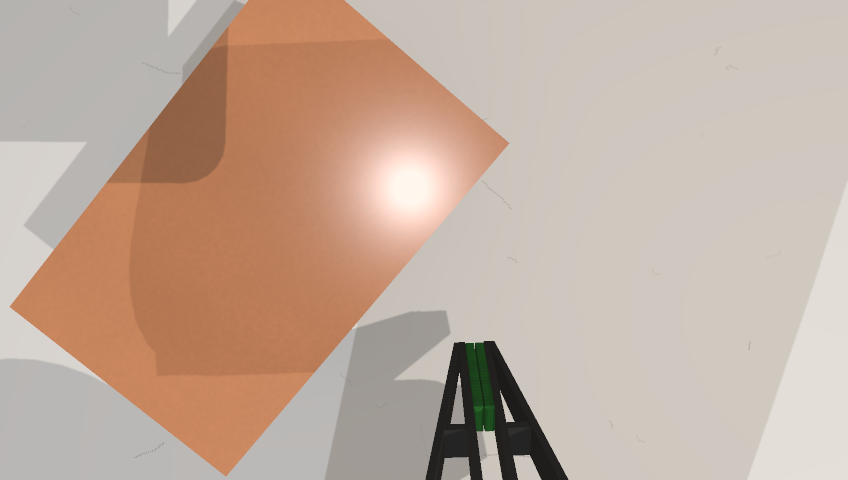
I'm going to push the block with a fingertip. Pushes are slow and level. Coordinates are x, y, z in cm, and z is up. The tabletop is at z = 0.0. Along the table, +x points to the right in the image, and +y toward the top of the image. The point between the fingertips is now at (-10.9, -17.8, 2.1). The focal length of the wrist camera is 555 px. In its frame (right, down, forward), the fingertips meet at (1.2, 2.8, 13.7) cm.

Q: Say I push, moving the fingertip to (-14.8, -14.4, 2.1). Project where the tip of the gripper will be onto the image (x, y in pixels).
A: (312, 217)

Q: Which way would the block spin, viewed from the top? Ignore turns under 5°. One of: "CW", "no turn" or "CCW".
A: no turn
